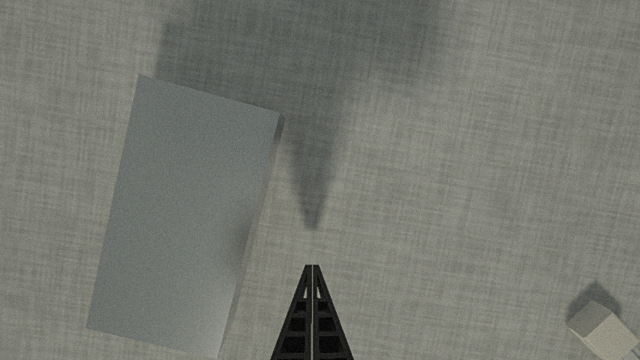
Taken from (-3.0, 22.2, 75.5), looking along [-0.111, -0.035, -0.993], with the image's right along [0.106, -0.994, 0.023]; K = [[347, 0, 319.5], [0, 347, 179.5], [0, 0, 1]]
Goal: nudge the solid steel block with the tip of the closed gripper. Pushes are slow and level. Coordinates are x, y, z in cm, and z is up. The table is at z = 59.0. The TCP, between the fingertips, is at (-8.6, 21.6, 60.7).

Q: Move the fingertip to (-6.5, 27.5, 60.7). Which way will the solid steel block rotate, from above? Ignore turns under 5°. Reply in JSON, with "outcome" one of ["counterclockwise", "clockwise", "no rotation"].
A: {"outcome": "no rotation"}

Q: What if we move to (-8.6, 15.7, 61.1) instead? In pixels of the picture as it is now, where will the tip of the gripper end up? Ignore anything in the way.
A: (447, 285)
